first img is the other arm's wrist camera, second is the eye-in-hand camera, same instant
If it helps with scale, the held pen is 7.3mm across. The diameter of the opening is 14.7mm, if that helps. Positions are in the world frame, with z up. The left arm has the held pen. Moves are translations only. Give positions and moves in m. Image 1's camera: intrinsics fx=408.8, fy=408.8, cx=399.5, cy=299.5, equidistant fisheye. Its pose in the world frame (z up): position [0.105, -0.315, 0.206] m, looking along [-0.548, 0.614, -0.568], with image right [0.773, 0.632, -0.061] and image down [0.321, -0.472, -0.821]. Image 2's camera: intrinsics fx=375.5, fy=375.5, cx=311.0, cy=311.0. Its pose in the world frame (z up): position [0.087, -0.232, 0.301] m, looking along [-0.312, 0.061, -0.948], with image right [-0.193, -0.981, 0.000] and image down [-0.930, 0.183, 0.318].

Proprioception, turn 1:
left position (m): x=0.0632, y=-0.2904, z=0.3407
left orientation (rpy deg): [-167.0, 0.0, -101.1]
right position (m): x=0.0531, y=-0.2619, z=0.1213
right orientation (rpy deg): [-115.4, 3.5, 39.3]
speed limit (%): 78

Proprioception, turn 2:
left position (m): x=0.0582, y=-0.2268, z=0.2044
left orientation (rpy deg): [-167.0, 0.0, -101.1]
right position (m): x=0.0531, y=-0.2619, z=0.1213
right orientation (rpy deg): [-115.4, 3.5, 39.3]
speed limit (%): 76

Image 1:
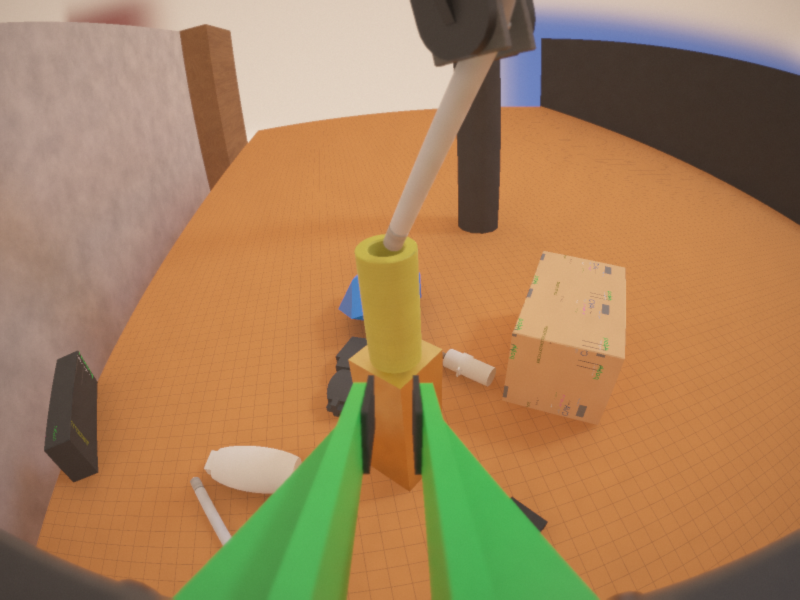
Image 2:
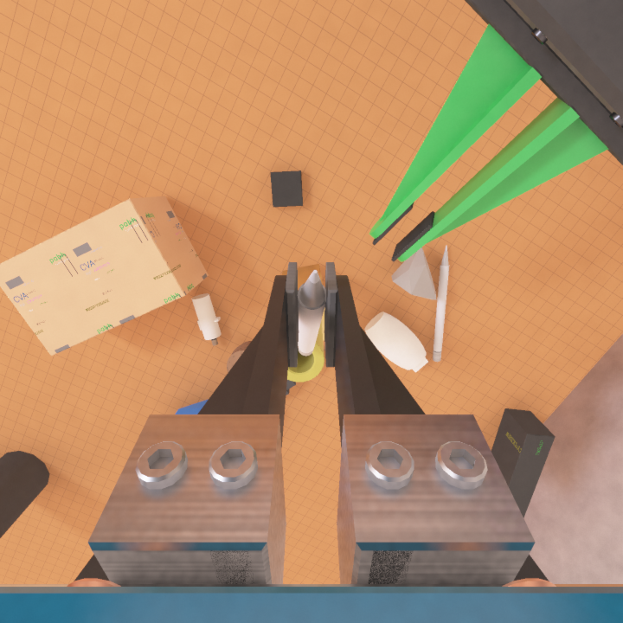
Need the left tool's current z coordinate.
0.2044 m

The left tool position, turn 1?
x=0.0632, y=-0.2904, z=0.3407
